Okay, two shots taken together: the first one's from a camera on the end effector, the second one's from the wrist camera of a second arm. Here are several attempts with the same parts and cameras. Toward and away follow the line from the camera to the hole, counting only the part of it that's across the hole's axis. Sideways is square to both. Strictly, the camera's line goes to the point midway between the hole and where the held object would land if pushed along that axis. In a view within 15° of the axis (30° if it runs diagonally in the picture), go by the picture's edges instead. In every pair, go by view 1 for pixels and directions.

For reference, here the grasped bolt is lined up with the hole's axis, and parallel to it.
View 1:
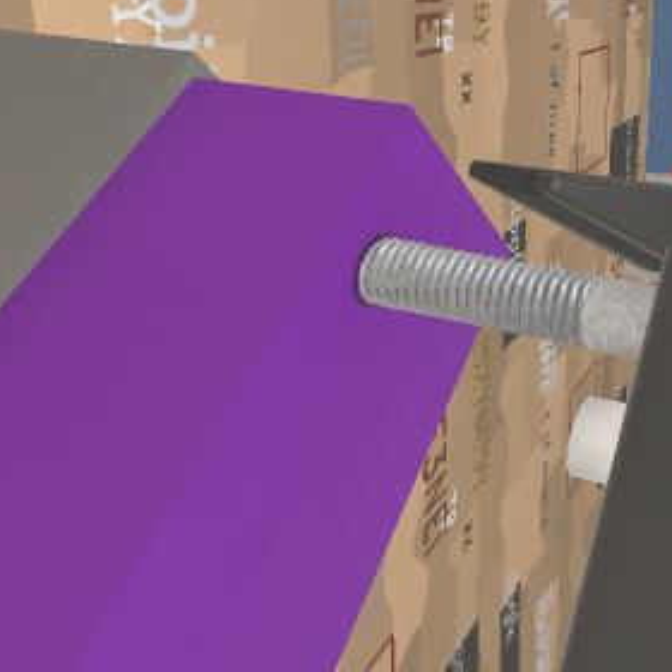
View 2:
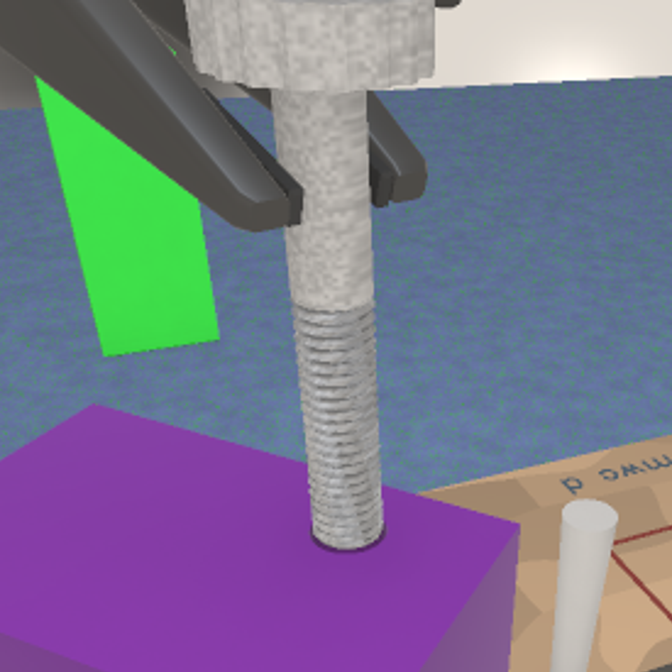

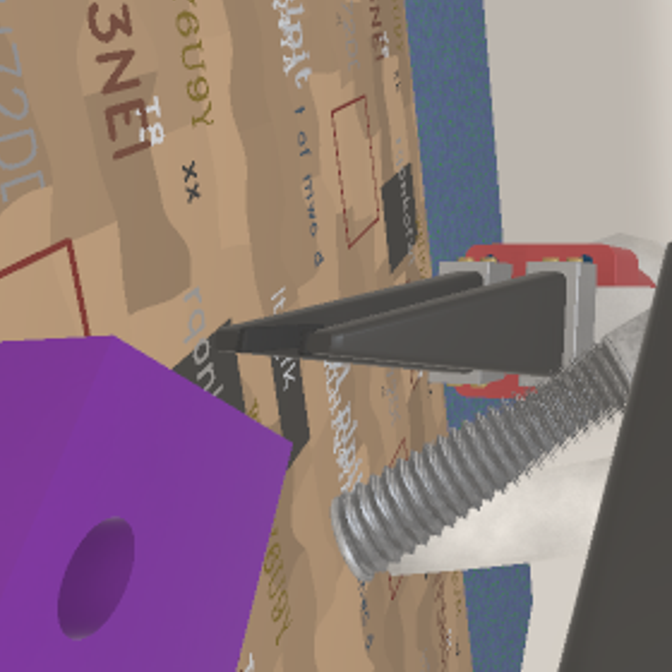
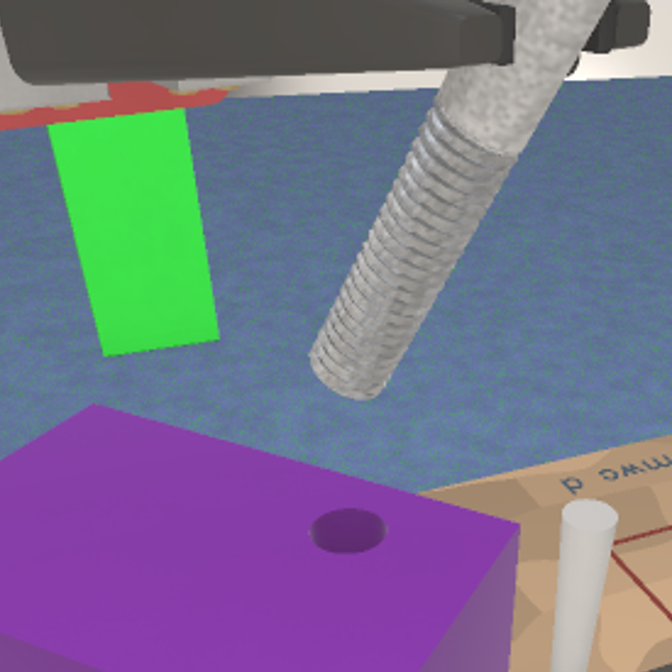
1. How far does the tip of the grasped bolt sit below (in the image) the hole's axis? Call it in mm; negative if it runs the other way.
-1.7

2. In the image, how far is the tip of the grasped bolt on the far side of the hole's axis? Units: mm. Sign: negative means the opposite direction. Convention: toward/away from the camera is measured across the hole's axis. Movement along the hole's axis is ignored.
1.2

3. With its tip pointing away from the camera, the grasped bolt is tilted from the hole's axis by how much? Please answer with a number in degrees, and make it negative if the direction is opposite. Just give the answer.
-3

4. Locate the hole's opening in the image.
[98, 576]
